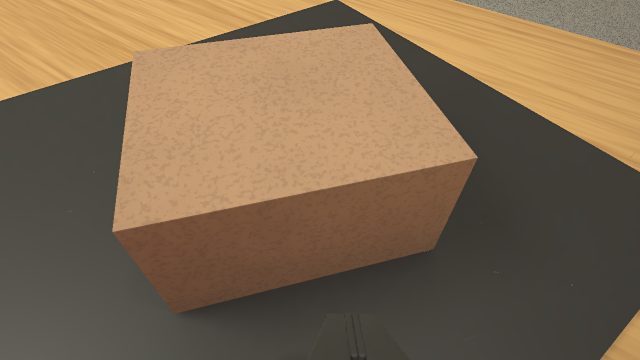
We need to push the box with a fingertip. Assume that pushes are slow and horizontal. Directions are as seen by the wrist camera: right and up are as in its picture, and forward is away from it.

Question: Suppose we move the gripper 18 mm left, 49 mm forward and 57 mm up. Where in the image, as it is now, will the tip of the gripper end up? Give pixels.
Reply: [297, 140]

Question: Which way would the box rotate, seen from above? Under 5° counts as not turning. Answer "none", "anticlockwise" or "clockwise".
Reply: none

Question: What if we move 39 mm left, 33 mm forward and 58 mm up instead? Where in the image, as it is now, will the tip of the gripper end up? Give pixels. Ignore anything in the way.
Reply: [239, 133]

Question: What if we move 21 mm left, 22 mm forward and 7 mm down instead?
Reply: [285, 315]

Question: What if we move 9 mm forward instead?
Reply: [348, 309]

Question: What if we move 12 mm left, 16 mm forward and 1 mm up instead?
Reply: [310, 298]

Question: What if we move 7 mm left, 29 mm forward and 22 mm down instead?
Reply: [323, 350]

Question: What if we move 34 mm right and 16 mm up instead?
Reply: [470, 265]

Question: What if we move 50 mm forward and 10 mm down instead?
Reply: [340, 298]
